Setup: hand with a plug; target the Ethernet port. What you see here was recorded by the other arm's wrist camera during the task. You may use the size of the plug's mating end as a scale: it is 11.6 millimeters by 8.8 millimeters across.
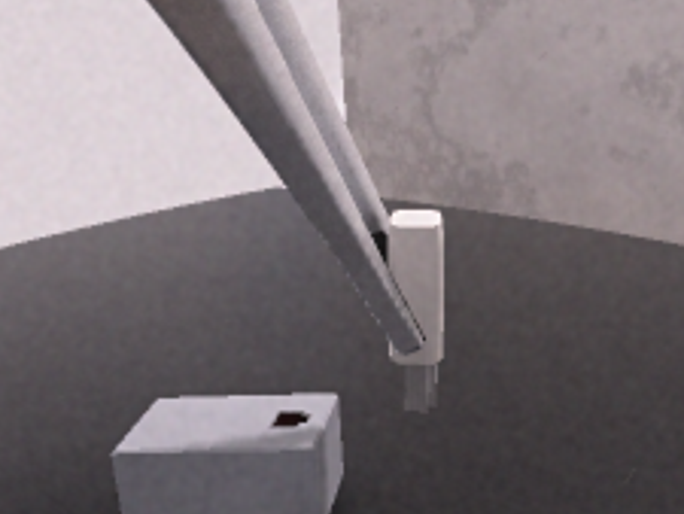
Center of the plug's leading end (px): (416, 401)
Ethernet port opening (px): (288, 419)
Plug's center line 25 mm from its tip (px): (416, 320)
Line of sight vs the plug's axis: 61°
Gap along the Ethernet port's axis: 5.6 mm
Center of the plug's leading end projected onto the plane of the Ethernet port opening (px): (417, 420)

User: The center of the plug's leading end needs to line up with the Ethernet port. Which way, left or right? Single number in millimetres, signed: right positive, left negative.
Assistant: -36.7

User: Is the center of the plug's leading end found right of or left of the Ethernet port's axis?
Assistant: Right

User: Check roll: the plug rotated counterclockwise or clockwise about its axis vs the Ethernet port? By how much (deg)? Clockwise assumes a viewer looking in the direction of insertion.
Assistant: Can't tell exactly from this view: probably between 4° clockwise and 31° counterclockwise. I'd look again from closer, or from another side.

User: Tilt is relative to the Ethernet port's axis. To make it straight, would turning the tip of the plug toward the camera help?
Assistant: Yes

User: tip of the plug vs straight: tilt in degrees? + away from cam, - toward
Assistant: +9°

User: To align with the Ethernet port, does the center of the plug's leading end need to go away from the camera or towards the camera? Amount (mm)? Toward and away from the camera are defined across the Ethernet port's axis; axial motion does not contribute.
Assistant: Can't tell exactly from this view: probably between 3.0 mm away and 14.0 mm away. A closer look or another angle would help.
